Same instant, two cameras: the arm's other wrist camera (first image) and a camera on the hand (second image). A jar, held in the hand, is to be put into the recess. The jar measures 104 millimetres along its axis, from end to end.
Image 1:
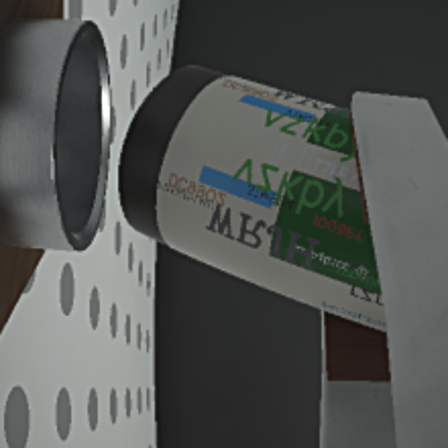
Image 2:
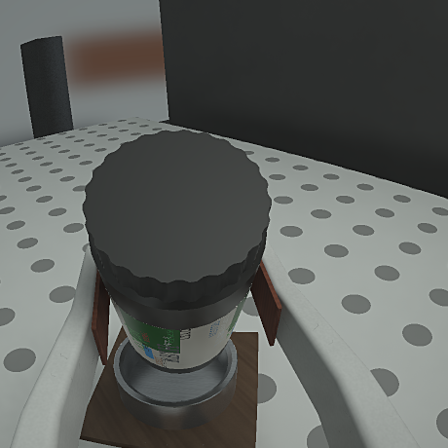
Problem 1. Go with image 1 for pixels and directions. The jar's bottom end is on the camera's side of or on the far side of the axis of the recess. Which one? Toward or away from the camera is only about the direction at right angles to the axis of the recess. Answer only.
Far side
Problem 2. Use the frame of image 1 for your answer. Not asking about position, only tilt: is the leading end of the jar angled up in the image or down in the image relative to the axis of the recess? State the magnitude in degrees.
Up, 16°
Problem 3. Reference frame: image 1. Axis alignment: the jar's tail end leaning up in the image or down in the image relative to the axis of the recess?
Down
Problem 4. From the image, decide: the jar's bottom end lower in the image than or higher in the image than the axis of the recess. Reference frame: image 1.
Lower
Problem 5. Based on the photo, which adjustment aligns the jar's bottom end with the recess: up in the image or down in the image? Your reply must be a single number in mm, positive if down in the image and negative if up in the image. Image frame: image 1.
-2.6
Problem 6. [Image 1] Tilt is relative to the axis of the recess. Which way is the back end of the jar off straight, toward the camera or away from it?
Toward the camera, by 26°.
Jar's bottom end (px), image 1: [169, 149]
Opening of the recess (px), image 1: [87, 136]
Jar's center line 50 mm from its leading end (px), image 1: [333, 208]
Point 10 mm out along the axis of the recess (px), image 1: [121, 137]
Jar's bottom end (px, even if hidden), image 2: [179, 324]
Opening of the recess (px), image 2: [175, 357]
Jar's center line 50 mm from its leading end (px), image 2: [178, 283]
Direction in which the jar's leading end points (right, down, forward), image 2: [0.06, 0.63, 0.77]
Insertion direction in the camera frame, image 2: [0.09, 0.93, 0.36]
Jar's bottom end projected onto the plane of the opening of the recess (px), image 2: [181, 357]
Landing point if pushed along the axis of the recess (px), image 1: [89, 145]
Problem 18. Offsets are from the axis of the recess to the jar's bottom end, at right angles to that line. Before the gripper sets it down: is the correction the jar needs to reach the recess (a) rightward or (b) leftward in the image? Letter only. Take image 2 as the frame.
b
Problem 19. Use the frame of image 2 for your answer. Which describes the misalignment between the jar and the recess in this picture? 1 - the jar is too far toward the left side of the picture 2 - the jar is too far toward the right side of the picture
2
